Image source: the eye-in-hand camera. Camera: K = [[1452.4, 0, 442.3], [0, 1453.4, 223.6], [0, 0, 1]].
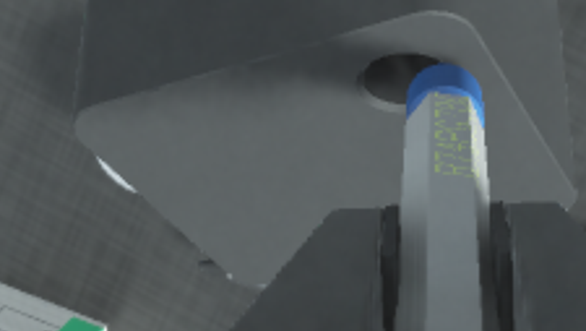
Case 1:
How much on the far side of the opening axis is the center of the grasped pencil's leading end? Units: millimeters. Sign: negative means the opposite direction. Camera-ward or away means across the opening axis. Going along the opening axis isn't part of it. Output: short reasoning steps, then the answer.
Leading end at (444, 96), opening at (405, 84)
Gap along the axis ≈ 2.9 mm
Pushed straight in, it lands at (443, 76)
Its miss has a component of 6.6 px closer to the camera
Scale that way ≈ 5.12 px/mm
Offset = 6.6 / 5.12 = 1.3 mm
Answer: -1.3
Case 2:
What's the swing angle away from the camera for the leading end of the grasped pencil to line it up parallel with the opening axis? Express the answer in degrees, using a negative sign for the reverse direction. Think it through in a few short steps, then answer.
If it were straight, the grasped pencil would be seen about 54° from end-on
It's seen about 20° from end-on
Its back end leans 54 - 20 = 34° closer to the camera, so its leading end points farther from the camera
Answer: -34
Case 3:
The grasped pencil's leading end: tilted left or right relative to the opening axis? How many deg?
1° right
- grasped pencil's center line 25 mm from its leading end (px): (445, 182)
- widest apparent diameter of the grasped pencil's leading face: 57 px
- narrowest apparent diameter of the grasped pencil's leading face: 54 px
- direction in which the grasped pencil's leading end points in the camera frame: [0.00, -0.43, 0.90]
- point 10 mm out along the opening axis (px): (407, 154)
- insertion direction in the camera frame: [-0.04, -0.86, 0.52]
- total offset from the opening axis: 4.7 mm
